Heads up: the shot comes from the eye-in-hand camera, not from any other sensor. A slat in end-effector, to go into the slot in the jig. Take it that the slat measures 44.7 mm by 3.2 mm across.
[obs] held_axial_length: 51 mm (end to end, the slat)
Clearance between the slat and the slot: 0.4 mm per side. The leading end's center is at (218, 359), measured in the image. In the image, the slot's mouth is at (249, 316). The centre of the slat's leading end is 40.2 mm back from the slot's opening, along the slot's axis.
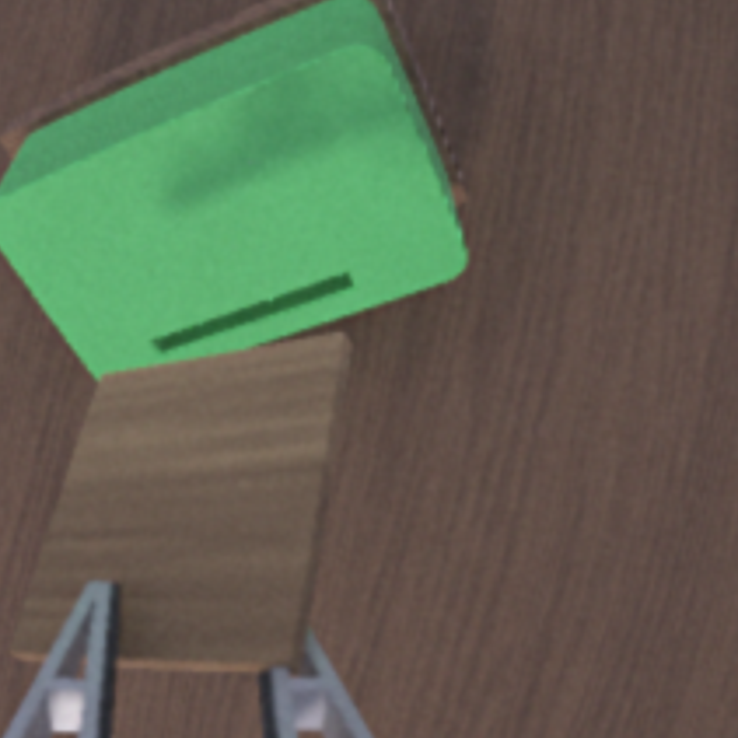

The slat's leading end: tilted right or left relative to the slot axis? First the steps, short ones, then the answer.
Leading end at (218, 359)
50 mm back along its center line: (142, 657)
If it were straight, that would be at (183, 627)
The difference has a component of 40.6 px left
At about 7.95 px/mm, that's 40.6 / 7.95 = 5.1 mm
Its rear end leans asin(5.1 / 50) = 6° that way, so its leading end points right
So: right
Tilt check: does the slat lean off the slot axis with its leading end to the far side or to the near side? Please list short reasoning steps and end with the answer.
If it were straight, the slat would be seen about 41° from end-on
It's seen about 54° from end-on
Its rear end leans 54 - 41 = 13° to the far side, so its leading end points to the near side
So: near side
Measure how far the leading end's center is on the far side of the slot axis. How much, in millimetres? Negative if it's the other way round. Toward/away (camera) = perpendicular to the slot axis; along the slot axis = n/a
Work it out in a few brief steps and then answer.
Leading end at (218, 359), slot at (249, 316)
Gap along the axis ≈ 40.2 mm
Pushed straight in, it lands at (235, 225)
Its miss has a component of 88.6 px to the near side
Scale that way ≈ 4.06 px/mm
Offset = 88.6 / 4.06 = 21.8 mm
So: -21.8
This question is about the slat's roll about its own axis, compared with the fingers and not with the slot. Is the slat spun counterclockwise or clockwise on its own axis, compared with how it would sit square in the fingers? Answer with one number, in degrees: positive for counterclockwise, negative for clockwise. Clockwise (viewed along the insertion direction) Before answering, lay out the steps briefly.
Across its leading end, its midline runs from (106, 378) to (347, 337)
Square in the fingers, that would run from (83, 335) to (356, 384)
So it's rolled about 30° counterclockwise
So: 30
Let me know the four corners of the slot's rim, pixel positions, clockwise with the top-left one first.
(151, 342), (347, 273), (354, 288), (160, 355)
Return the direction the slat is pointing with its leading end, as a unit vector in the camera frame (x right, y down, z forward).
[0.20, -0.75, 0.62]
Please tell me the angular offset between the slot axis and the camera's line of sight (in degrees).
38°
